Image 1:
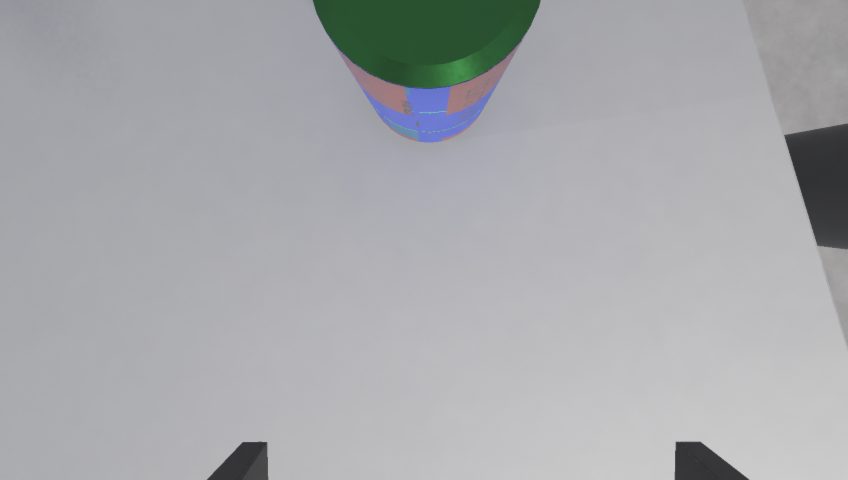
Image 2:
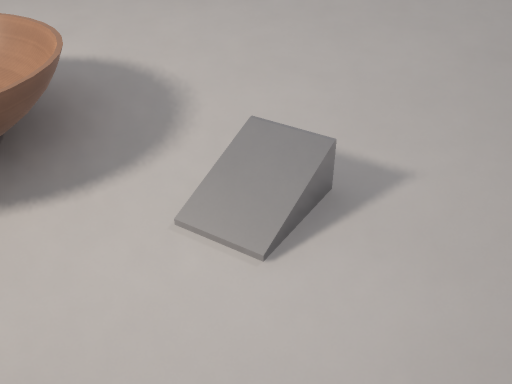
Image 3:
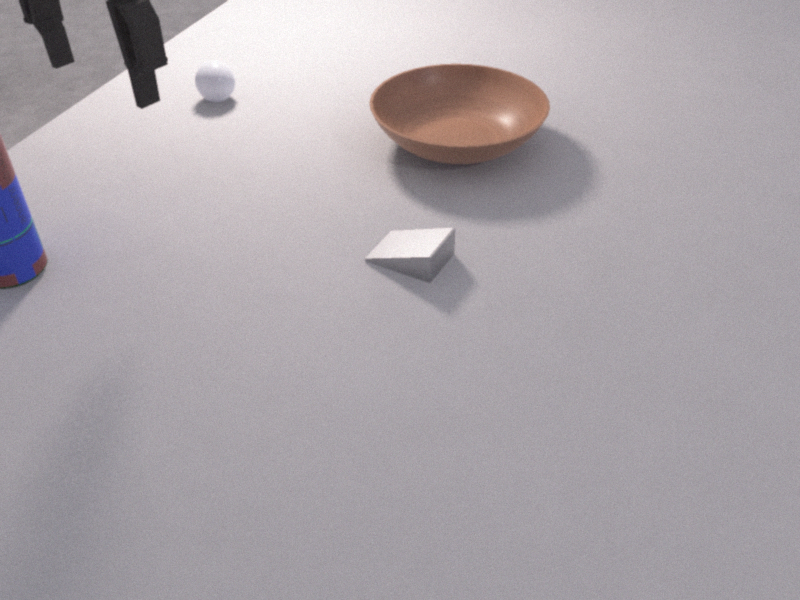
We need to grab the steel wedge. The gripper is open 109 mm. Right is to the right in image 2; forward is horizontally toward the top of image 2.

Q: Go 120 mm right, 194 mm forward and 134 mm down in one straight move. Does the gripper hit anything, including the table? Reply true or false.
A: true
